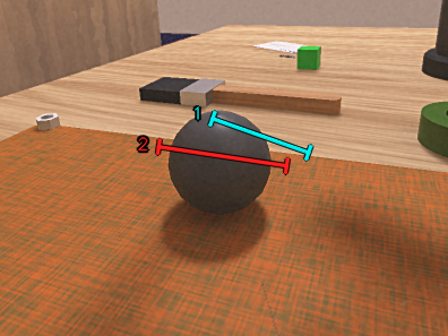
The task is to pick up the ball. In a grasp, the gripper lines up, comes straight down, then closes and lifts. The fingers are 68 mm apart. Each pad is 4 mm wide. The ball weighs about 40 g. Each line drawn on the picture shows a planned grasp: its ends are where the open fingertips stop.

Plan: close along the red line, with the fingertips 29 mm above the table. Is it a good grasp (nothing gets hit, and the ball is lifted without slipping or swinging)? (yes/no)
yes
